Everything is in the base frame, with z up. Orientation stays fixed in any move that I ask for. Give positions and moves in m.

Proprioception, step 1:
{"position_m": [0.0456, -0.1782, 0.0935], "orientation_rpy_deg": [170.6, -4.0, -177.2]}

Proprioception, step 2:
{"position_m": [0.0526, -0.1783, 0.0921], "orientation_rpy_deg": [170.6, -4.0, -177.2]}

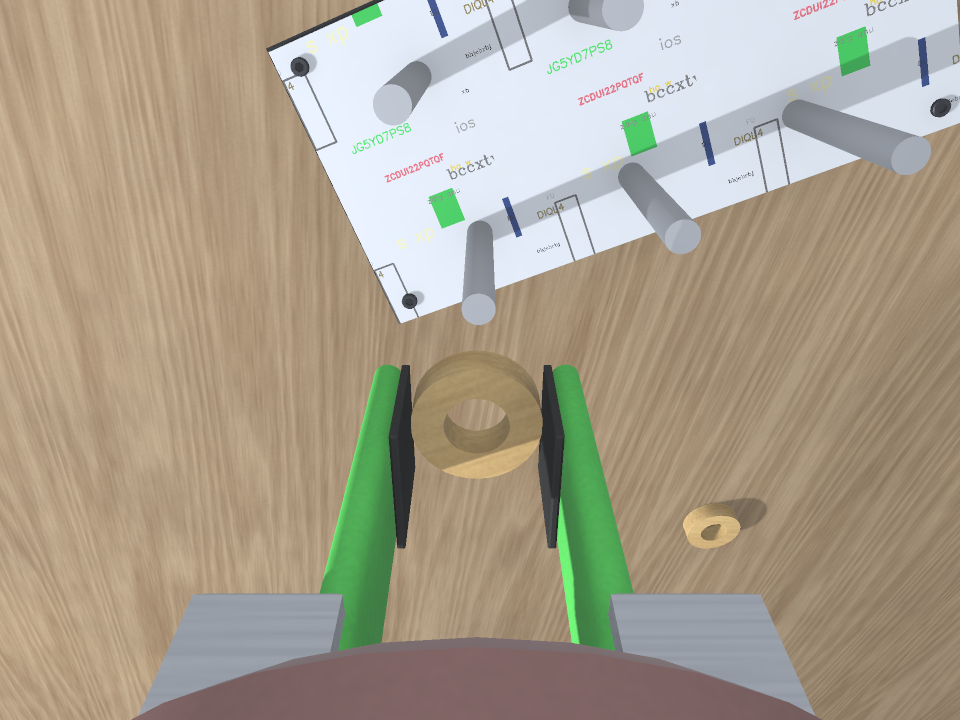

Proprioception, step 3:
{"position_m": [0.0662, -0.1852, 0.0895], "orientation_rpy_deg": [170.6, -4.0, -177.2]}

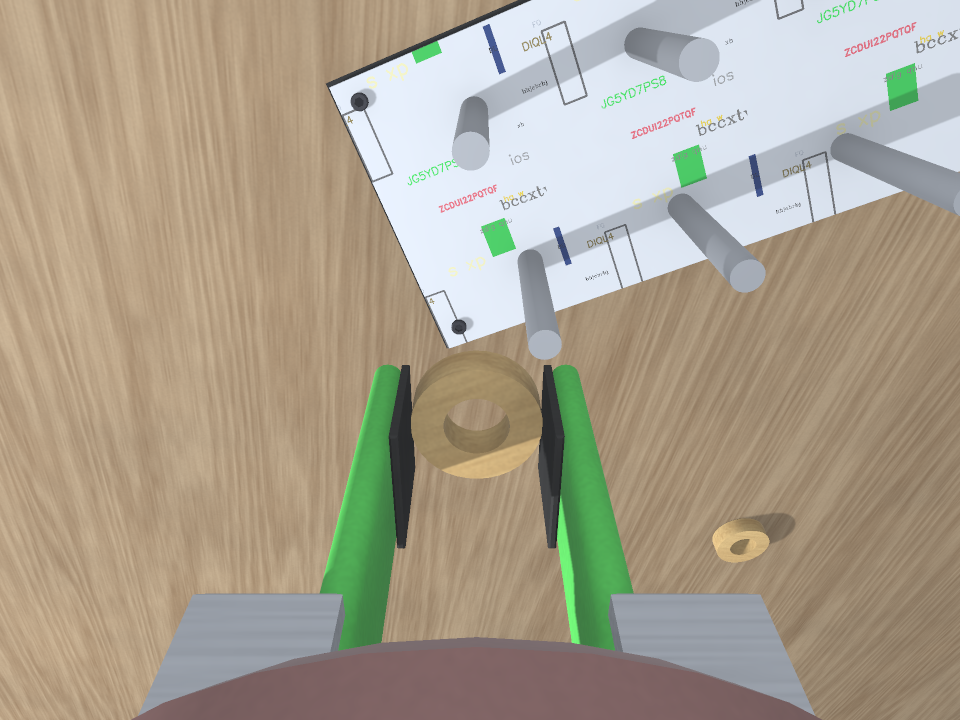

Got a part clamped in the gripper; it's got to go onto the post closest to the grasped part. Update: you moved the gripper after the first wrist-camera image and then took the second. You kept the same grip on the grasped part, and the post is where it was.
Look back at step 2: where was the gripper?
[0.0526, -0.1783, 0.0921]

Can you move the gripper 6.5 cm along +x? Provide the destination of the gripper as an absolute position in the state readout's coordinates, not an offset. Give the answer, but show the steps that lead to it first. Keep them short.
Now at [0.0662, -0.1852, 0.0895]
Move by [0.0650, 0.0000, 0.0000]
x: 0.0662 + 0.0650 = 0.1312
y: -0.1852 + 0.0000 = -0.1852
z: 0.0895 + 0.0000 = 0.0895
Answer: [0.1312, -0.1852, 0.0895]
